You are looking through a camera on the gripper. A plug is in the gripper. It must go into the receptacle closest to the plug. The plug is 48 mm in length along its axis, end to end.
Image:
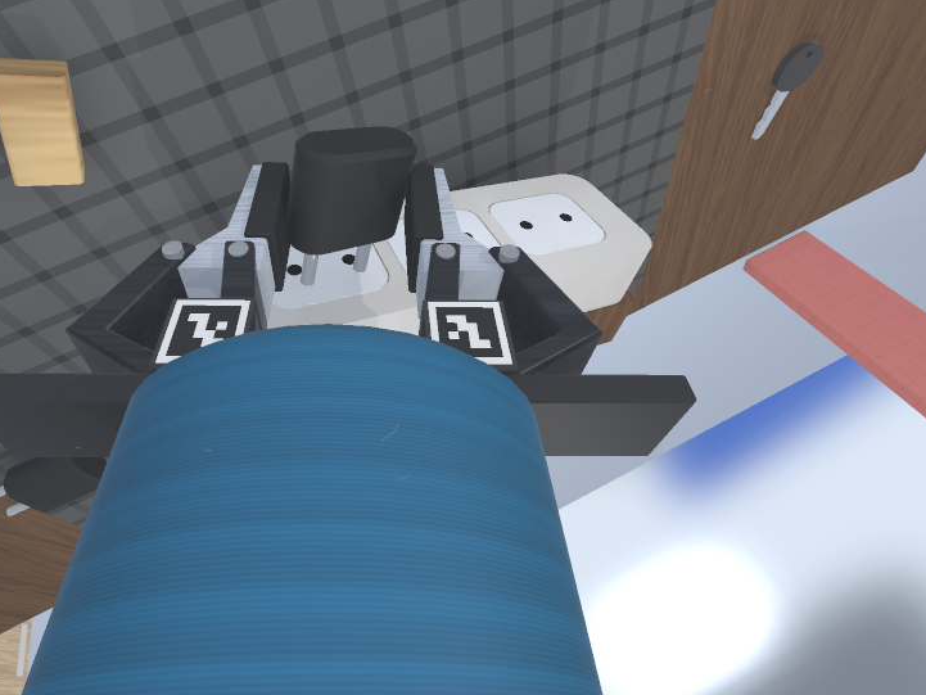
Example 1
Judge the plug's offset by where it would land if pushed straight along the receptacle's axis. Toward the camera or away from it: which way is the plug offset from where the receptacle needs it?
Toward
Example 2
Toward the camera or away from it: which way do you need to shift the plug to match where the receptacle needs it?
Away
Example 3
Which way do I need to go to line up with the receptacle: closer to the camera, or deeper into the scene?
Deeper into the scene.
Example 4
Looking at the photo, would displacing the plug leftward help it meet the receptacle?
Yes
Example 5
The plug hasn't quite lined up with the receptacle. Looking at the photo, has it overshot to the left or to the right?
It has overshot to the right.
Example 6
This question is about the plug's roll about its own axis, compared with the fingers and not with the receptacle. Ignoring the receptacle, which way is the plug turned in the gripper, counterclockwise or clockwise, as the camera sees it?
It's turned counterclockwise in the gripper.
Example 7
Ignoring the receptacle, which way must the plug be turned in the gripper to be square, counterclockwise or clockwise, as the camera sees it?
It must be turned clockwise in the gripper.
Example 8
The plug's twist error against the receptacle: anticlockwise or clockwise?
The twist error is anticlockwise.
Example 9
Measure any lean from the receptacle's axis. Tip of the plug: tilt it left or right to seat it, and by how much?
Right by 6°
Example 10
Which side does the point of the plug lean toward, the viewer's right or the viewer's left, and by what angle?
The viewer's left, 6°
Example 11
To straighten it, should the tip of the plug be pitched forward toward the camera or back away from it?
The tip should be pitched back away from the camera.
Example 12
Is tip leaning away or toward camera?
toward
